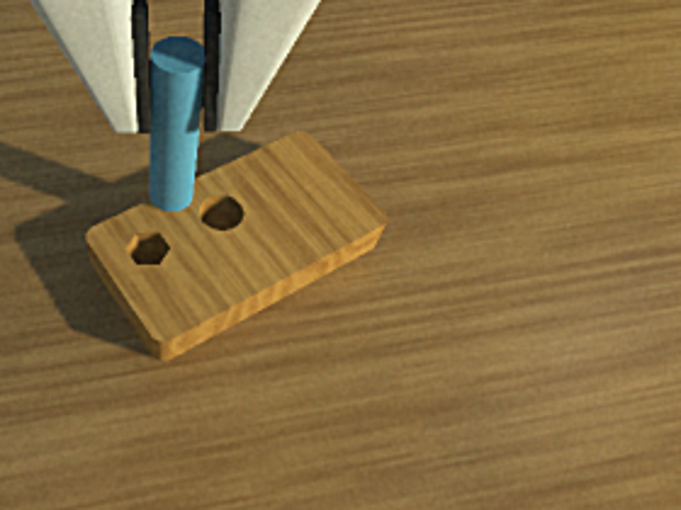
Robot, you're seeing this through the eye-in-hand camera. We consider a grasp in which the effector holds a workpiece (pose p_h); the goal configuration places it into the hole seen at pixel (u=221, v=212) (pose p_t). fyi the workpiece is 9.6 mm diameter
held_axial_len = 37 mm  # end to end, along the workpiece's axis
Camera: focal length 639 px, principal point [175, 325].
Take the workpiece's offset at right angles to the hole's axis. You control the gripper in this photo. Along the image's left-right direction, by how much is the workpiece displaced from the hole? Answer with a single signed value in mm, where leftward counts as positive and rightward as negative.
+11.3 mm
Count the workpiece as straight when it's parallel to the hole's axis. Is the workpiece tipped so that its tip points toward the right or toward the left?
Its tip points toward the left.
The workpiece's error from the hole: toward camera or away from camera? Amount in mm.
Away from camera, 3.9 mm.
